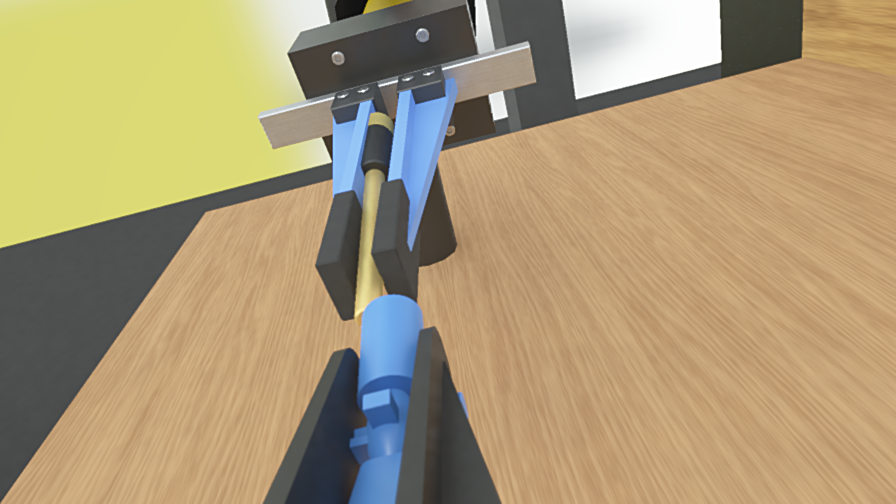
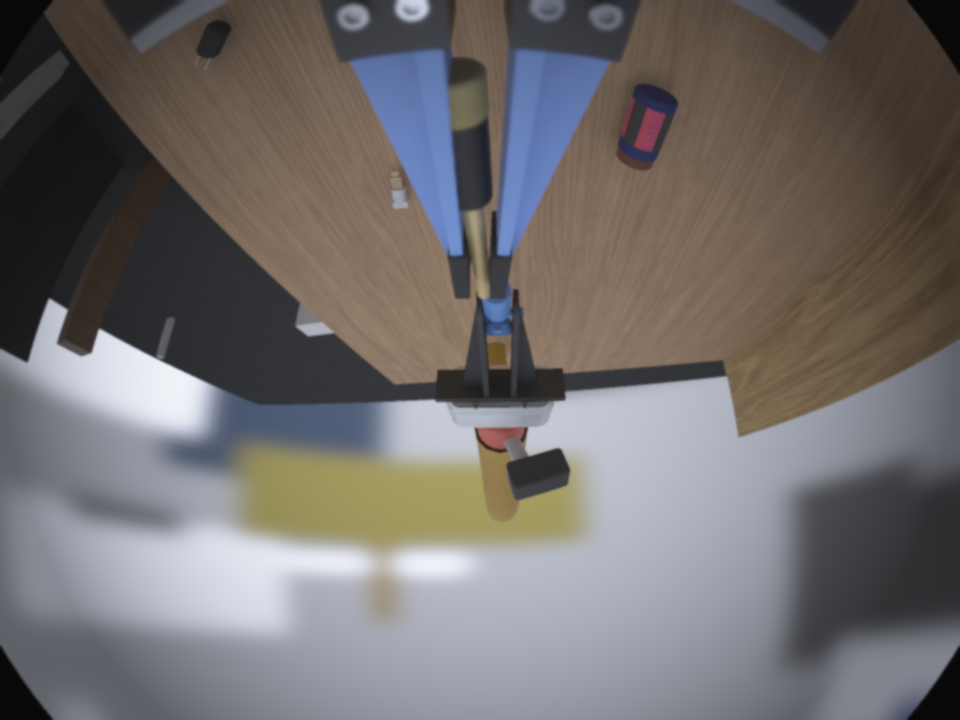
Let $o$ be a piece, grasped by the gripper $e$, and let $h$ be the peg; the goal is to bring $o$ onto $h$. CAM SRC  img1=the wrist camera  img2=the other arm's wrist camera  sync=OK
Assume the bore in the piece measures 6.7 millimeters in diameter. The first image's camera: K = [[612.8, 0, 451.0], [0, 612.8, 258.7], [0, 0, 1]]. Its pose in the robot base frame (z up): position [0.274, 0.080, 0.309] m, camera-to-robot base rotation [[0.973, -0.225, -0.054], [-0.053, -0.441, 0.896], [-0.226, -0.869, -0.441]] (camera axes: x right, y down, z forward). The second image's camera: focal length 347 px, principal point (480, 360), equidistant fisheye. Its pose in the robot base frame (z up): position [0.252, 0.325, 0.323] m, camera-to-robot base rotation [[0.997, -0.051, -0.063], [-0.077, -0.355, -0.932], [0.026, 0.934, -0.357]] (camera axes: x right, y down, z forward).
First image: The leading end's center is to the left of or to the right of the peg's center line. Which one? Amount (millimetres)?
5.3 mm right
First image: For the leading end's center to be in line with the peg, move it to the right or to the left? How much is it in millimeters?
5.3 mm left
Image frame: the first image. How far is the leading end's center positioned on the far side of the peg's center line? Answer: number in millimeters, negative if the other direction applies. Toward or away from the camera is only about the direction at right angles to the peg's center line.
-0.6
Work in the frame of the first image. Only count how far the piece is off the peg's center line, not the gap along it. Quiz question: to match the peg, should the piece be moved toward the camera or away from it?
Away from it
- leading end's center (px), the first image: (392, 317)
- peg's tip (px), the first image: (368, 319)
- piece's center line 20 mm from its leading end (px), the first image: (392, 384)
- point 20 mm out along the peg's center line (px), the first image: (365, 386)
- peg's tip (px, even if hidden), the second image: (484, 292)
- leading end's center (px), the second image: (496, 290)
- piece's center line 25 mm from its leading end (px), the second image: (497, 309)
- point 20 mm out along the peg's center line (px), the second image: (486, 308)
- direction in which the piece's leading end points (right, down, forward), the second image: [-0.07, -0.21, -0.98]
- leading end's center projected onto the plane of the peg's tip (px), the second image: (496, 290)
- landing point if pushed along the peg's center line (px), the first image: (392, 317)
